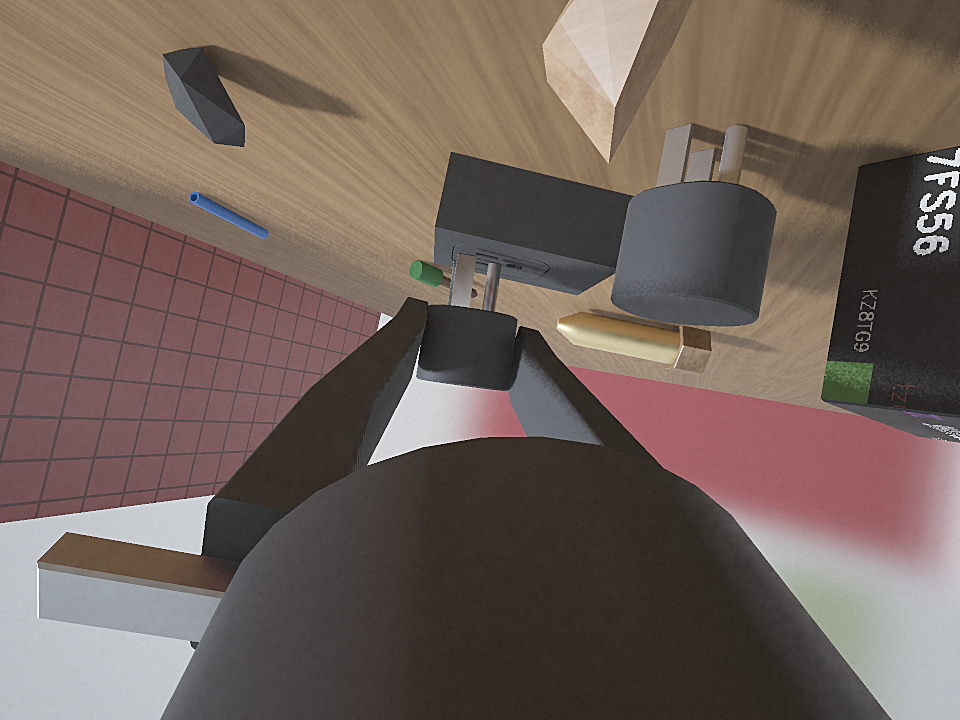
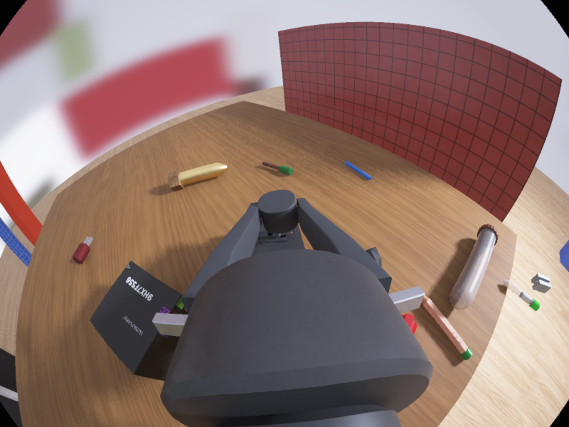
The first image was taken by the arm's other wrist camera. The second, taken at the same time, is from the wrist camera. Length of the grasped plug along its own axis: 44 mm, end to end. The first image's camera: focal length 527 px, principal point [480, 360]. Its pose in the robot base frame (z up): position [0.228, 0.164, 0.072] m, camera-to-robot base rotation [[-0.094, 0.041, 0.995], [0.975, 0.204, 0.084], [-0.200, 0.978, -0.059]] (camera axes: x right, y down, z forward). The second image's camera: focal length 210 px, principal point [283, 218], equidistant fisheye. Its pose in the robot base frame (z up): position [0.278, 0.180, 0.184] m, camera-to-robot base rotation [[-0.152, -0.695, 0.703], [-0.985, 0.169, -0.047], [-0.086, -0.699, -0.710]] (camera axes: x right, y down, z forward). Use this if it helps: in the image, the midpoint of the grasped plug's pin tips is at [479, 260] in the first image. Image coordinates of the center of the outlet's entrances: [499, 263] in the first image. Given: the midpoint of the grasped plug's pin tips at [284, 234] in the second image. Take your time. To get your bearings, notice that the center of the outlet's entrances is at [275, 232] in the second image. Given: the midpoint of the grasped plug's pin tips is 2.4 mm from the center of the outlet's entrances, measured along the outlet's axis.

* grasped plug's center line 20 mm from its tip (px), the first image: [471, 316]
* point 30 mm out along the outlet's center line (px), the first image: [482, 343]
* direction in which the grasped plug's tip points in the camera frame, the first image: [0.14, -0.99, 0.03]
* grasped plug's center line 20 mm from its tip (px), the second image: [280, 220]
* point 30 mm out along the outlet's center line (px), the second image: [272, 210]
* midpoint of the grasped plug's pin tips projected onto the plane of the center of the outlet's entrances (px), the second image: [284, 236]
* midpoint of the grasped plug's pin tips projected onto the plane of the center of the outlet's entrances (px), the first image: [480, 254]

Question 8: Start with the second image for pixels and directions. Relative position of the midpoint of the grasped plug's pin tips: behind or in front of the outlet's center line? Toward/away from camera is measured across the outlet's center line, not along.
in front

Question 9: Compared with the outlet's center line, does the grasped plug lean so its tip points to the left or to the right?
right

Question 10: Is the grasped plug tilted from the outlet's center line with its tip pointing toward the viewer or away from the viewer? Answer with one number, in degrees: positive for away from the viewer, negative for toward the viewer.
-2

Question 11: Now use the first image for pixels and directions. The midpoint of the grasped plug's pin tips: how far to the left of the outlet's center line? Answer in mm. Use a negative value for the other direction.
7.3

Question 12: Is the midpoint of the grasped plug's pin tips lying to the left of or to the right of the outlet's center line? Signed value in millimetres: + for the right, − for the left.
-7.3
